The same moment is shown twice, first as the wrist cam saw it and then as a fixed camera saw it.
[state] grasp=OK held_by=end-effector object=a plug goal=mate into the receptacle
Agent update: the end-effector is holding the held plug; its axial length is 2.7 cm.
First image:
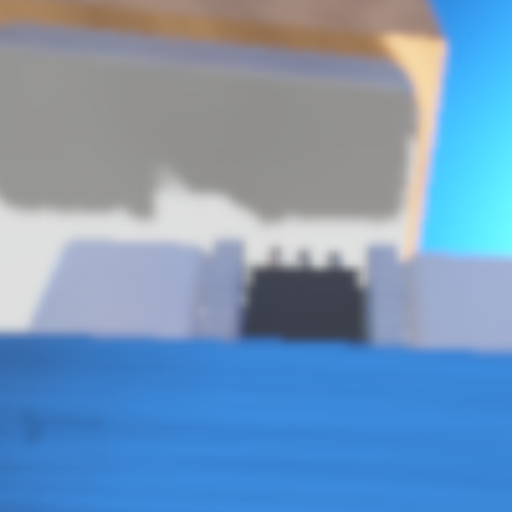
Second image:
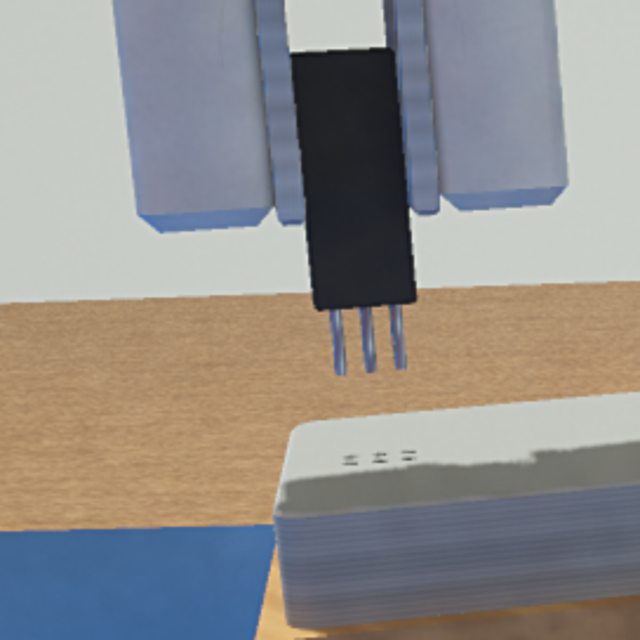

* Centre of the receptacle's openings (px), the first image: (302, 269)
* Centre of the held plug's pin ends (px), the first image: (305, 270)
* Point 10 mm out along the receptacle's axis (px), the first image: (302, 313)
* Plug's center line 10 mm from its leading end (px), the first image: (303, 322)
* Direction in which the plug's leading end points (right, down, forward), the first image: [0.05, -0.36, 0.93]
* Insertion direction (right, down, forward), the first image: [0.03, -0.31, 0.95]
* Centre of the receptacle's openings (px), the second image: (381, 457)
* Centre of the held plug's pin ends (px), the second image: (371, 369)
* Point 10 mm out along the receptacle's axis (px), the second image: (369, 346)
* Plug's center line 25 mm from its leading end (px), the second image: (342, 77)
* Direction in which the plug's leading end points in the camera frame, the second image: [0.05, 0.98, 0.21]
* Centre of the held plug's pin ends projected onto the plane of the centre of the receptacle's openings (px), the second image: (381, 465)
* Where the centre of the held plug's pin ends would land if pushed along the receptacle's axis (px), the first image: (305, 235)

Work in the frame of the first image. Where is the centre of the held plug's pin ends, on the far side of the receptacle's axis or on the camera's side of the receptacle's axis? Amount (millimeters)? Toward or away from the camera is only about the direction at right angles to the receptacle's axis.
Camera's side, 3.2 mm
